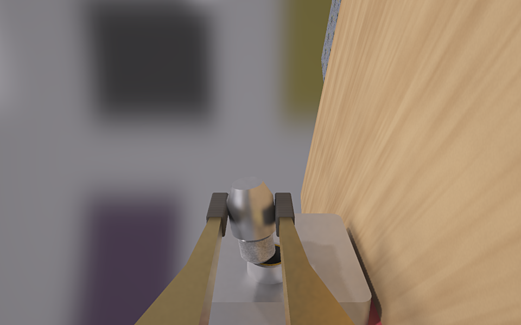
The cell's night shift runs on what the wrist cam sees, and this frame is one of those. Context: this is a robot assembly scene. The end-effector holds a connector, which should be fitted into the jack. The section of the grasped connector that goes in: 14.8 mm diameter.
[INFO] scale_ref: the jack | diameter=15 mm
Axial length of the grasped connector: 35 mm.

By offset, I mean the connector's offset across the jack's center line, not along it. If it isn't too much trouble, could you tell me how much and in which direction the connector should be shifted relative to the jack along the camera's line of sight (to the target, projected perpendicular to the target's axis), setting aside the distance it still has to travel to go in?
6.0 mm away from the camera
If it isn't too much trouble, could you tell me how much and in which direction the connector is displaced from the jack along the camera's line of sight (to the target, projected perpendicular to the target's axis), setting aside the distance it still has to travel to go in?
6.0 mm toward the camera
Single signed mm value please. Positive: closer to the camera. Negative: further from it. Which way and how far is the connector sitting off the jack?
6.0
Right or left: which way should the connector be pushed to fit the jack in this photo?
It should be pushed to the right.
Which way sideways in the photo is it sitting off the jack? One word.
left
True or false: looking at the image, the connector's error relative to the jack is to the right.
False
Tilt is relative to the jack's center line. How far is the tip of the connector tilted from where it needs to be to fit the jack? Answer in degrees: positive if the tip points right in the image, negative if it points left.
+7.6°
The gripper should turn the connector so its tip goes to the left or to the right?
So the tip goes to the left.
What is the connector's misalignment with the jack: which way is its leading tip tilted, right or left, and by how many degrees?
Right, 7.6 degrees
